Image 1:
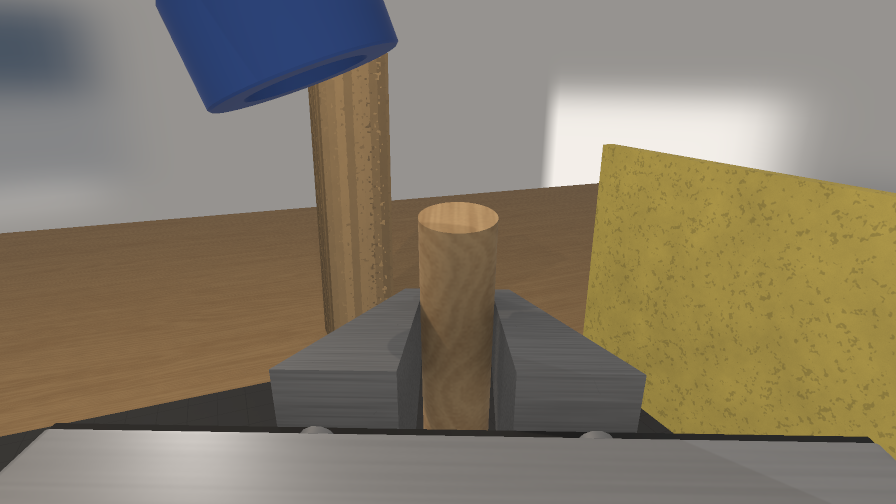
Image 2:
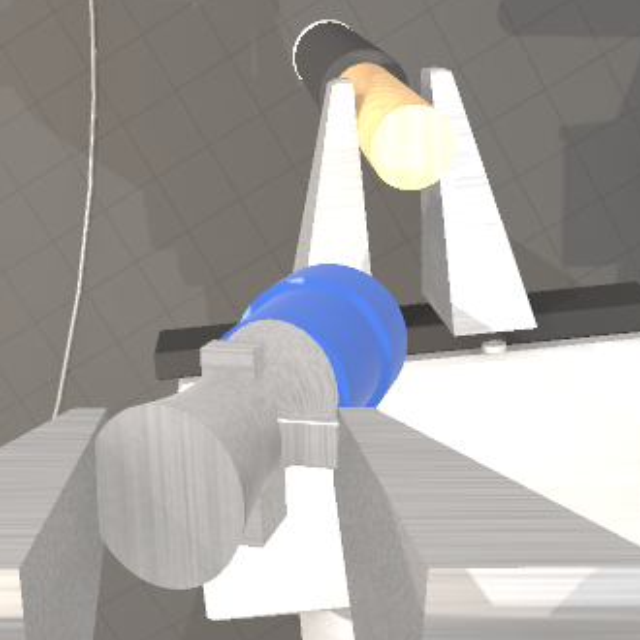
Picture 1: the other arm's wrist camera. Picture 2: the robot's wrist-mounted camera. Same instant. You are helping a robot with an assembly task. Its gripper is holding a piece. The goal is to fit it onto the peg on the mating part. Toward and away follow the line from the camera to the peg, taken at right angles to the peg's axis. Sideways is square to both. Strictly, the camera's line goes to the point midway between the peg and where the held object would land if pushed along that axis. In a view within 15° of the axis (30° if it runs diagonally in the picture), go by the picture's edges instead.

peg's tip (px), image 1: x=458, y=216
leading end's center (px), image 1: x=306, y=78
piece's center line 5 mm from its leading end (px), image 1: x=289, y=38
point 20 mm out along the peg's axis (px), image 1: x=459, y=109
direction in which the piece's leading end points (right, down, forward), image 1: [0.34, 0.89, 0.29]
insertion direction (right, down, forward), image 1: [0.00, 0.89, 0.45]
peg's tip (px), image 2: x=413, y=148
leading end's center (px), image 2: x=331, y=337
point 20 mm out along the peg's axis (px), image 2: x=435, y=171
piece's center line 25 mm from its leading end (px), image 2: x=285, y=381
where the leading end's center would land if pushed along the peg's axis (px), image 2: x=316, y=283
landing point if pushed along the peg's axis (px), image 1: x=329, y=276
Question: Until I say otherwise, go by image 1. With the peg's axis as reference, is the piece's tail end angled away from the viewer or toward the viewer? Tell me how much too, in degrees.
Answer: 11° away
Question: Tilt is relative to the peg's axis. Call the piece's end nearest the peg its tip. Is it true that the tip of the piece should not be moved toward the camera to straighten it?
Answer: Yes
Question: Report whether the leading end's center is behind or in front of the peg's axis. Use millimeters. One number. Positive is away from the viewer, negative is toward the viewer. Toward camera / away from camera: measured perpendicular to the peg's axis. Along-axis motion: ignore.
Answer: -21
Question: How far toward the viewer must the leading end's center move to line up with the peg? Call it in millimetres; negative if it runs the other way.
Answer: -21
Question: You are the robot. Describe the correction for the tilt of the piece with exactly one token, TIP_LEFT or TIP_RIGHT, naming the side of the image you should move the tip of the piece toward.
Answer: TIP_LEFT
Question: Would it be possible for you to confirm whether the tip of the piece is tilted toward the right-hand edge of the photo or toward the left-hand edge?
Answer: It is tilted toward the right-hand edge.
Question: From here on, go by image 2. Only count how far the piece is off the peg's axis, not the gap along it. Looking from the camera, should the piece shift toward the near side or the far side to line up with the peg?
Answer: Near side
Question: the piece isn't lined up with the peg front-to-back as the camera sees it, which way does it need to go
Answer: forward, toward the camera
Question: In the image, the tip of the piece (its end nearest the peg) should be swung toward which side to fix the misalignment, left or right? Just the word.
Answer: left
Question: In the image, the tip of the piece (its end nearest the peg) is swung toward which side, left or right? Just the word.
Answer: right
